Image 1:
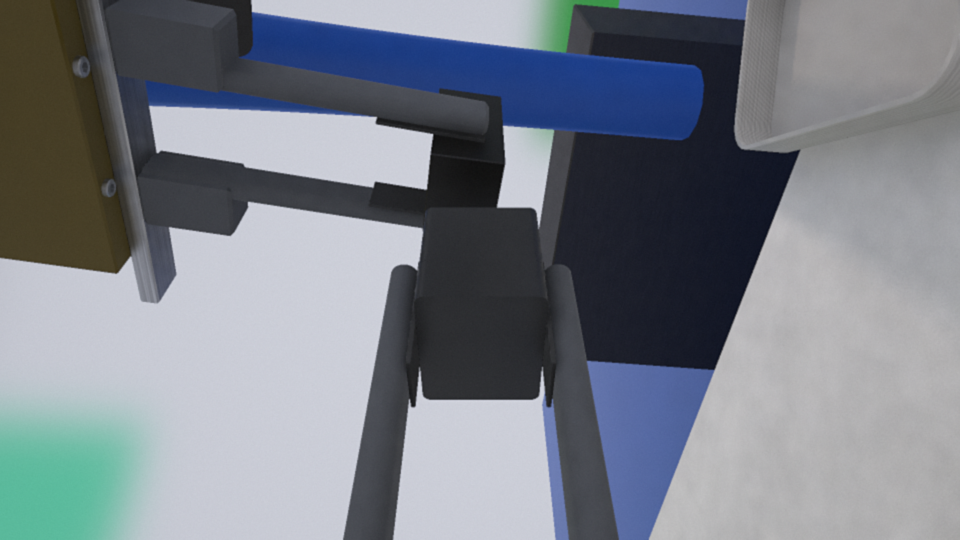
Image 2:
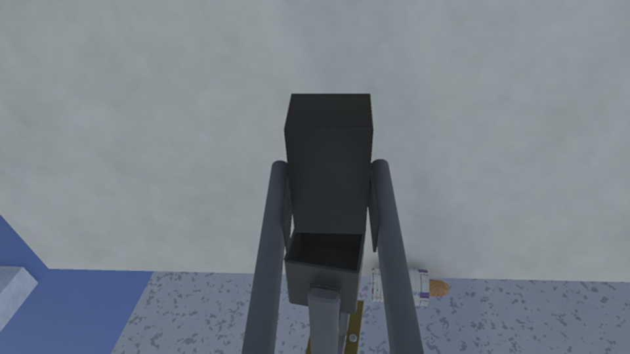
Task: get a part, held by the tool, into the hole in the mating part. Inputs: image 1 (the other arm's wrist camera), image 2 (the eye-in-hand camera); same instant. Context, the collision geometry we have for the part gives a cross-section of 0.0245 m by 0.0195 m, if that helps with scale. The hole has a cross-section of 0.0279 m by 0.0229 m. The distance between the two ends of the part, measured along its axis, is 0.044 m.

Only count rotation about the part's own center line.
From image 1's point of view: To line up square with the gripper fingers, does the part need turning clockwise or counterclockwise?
Clockwise
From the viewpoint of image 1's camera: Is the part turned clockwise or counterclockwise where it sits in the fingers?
Counterclockwise
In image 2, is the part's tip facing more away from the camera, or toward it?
Away
